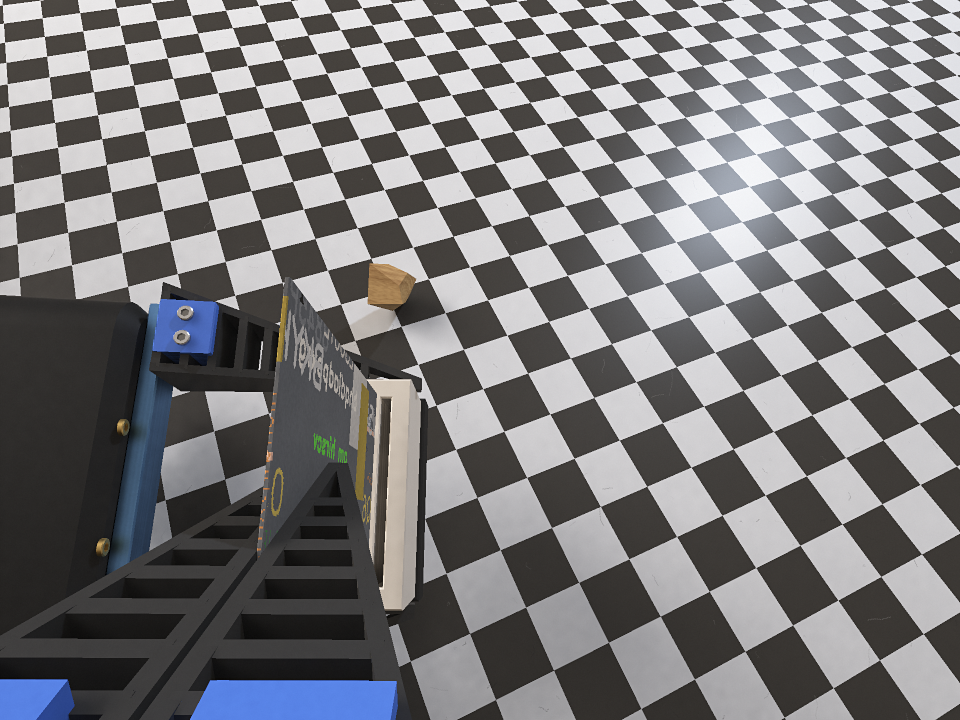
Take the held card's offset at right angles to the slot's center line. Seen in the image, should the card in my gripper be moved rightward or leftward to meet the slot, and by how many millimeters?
Rightward, 1.8 mm
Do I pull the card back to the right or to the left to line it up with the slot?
right
